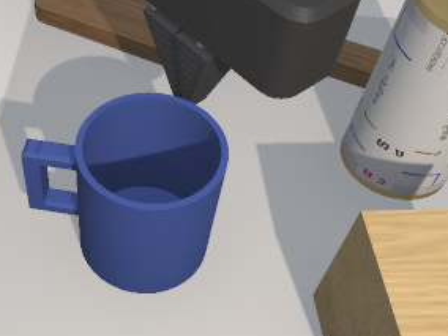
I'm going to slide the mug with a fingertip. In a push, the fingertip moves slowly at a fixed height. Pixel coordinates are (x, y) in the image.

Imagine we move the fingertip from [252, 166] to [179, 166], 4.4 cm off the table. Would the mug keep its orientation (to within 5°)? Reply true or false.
false
